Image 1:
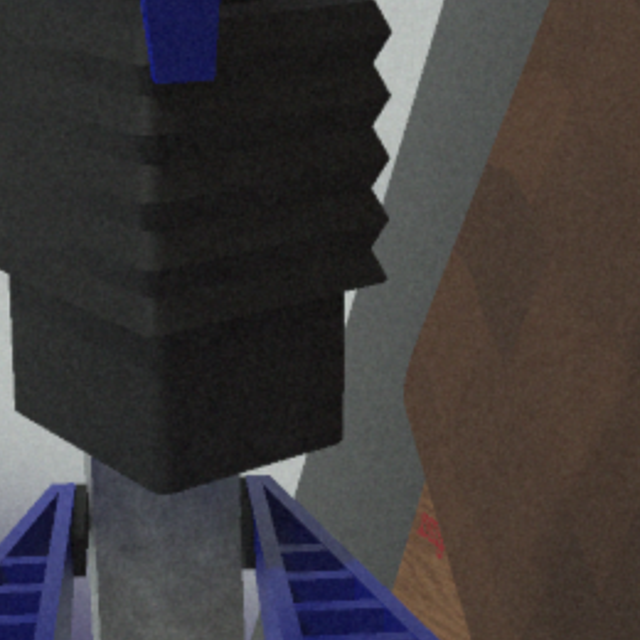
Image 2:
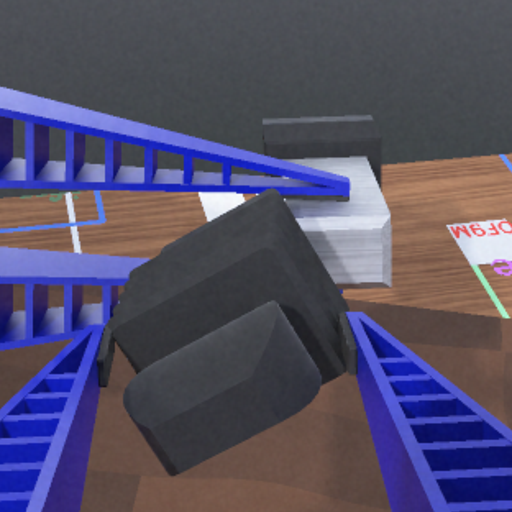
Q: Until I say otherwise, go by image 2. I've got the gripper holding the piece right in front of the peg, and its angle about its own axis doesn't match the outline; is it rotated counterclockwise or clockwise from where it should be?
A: It's rotated 29° counterclockwise from where it should be.
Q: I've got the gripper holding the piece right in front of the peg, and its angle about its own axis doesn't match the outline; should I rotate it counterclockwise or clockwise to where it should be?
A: Rotate it 29° clockwise.
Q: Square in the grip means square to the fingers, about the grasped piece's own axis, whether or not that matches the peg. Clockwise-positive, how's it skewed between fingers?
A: -29°
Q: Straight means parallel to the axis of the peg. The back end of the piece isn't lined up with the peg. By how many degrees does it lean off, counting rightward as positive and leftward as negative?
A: -3°
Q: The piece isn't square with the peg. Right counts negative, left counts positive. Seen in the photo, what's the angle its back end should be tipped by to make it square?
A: -3°
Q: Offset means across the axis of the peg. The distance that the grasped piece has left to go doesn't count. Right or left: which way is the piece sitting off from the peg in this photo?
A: left
